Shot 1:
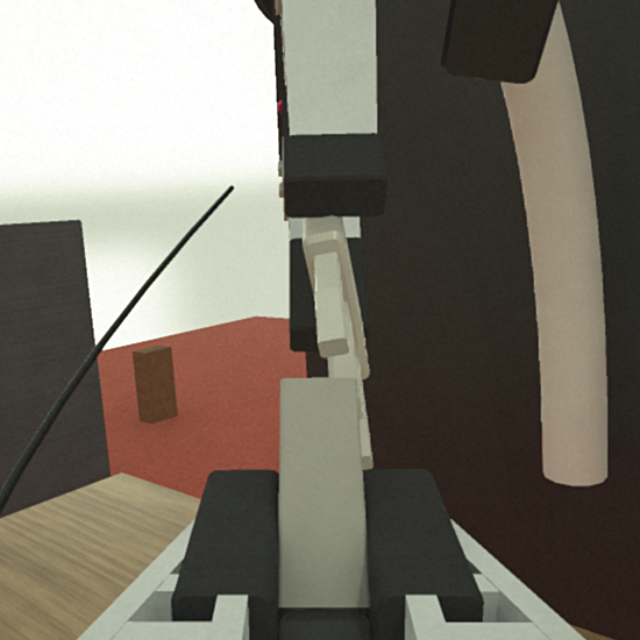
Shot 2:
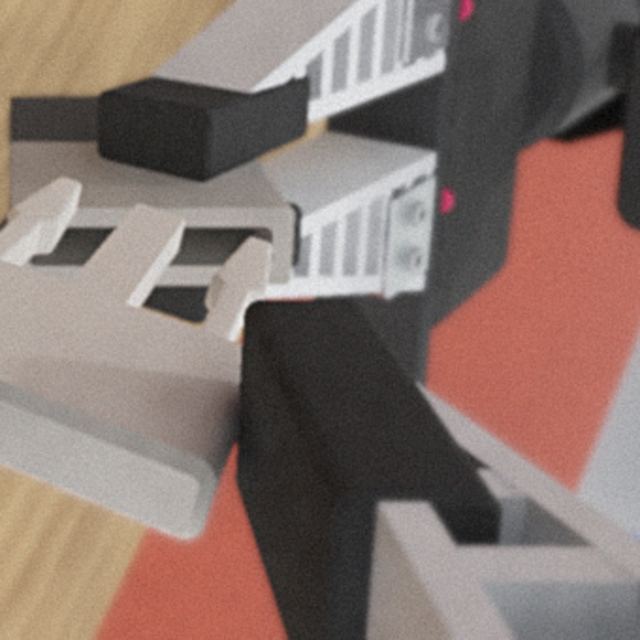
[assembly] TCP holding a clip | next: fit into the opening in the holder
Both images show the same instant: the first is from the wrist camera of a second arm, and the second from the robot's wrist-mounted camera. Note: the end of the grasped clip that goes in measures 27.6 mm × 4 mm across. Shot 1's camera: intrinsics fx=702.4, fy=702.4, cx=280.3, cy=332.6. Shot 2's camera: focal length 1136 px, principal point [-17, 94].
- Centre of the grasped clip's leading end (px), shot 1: [347, 409]
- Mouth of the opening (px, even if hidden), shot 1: [317, 439]
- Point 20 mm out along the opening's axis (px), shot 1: [314, 326]
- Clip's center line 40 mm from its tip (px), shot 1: [334, 278]
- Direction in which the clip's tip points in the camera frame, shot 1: [-0.02, 0.54, -0.84]
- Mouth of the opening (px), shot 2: [149, 246]
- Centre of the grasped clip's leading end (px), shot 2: [158, 225]
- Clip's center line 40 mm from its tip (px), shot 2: [34, 390]
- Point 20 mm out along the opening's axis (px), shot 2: [173, 321]
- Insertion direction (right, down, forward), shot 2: [0.02, -0.24, 0.97]
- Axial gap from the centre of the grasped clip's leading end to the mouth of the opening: 4.7 mm
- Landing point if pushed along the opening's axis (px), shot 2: [153, 210]
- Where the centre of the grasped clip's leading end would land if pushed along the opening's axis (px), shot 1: [348, 438]

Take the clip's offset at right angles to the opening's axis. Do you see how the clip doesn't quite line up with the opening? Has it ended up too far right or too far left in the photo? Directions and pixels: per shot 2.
It's ended up too far right.

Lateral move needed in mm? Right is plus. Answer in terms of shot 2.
-1.8 mm

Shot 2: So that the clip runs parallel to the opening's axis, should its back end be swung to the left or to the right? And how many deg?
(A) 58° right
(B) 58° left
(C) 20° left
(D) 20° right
D

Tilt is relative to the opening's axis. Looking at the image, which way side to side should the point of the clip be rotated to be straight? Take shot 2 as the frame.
Left

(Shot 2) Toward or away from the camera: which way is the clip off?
Toward the camera

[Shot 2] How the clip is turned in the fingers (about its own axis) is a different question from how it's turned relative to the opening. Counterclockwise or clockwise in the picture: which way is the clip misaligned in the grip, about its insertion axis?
clockwise

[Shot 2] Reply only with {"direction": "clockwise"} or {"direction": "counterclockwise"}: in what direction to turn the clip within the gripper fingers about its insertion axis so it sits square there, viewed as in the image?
{"direction": "counterclockwise"}

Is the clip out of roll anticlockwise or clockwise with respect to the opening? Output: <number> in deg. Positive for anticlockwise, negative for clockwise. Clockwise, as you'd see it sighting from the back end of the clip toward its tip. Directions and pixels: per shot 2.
-11

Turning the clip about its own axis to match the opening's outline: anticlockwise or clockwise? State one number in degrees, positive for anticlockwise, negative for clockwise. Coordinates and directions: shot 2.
+11

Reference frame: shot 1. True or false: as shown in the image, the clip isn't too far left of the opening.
True

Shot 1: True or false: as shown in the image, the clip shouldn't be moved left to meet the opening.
False
